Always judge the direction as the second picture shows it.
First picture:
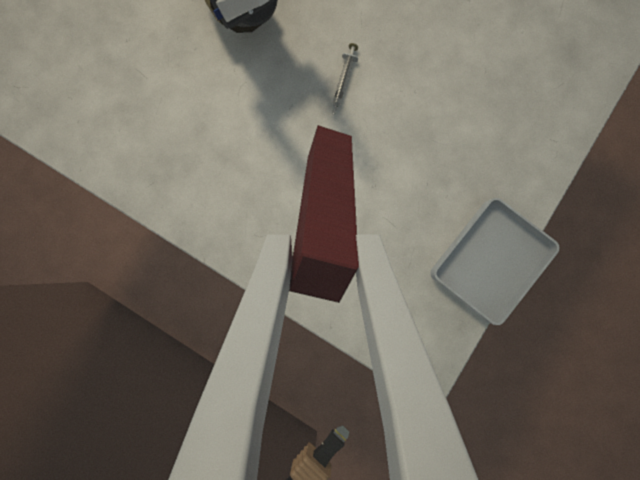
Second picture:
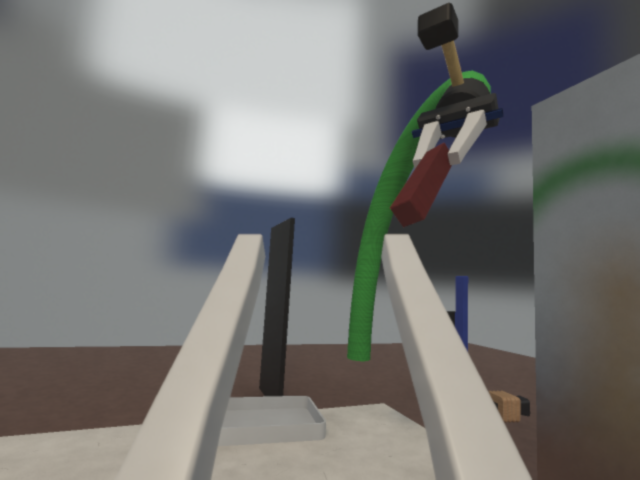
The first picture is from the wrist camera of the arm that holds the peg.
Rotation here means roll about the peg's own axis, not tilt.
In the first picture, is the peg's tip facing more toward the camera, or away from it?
away
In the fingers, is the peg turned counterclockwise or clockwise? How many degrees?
17 degrees counterclockwise
